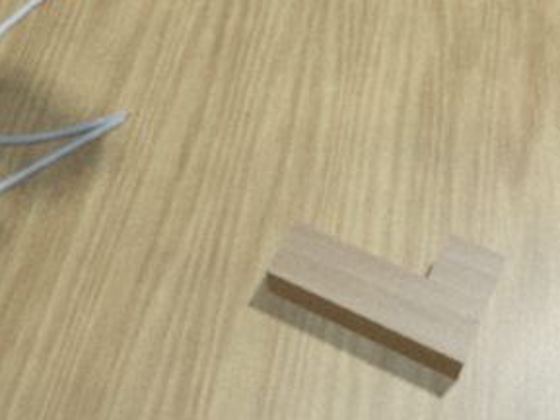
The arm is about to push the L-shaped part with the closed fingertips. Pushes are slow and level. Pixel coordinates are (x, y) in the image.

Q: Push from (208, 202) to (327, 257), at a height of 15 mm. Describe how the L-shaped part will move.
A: It slides along with almost no turn.
